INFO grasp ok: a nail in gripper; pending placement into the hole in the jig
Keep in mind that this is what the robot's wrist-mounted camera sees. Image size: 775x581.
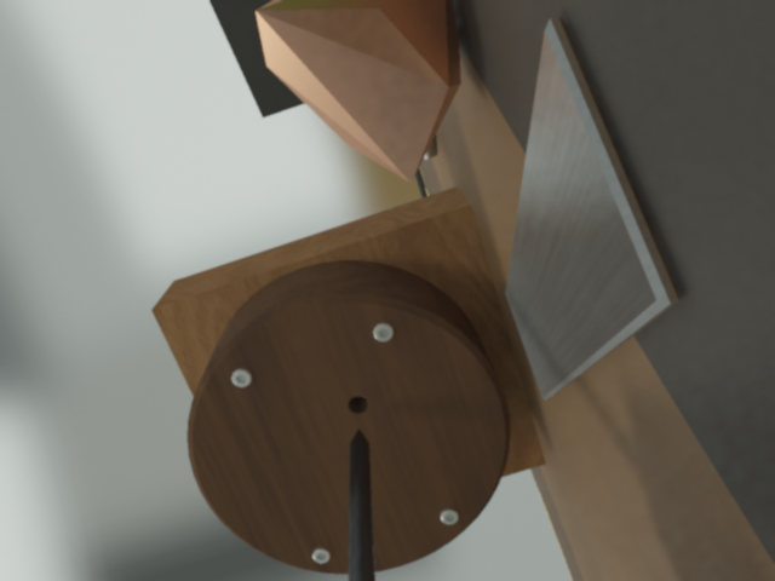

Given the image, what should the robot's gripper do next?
It's lined up and straight, so push it straight in.
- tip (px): (359, 430)
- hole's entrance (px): (358, 405)
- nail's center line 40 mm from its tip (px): (361, 556)
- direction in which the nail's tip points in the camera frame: [-0.05, -0.33, 0.94]
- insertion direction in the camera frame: [-0.05, -0.33, 0.94]
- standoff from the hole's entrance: 11 mm
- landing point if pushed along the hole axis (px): (358, 405)
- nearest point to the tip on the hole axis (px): (359, 430)
